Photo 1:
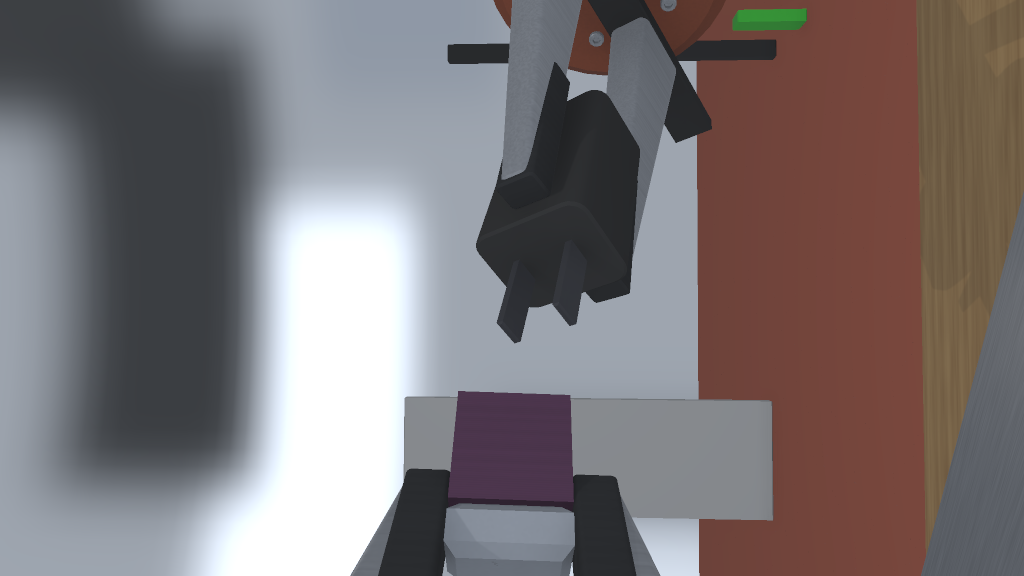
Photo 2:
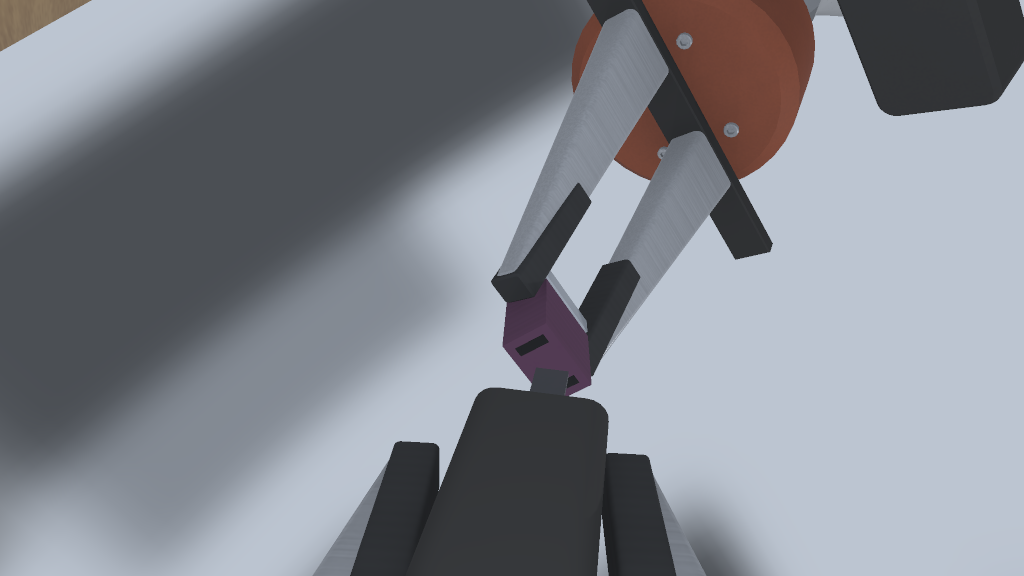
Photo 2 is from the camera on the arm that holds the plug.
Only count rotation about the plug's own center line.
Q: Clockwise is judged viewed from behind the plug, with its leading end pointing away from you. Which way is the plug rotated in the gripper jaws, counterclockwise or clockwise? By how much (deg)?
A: 0°
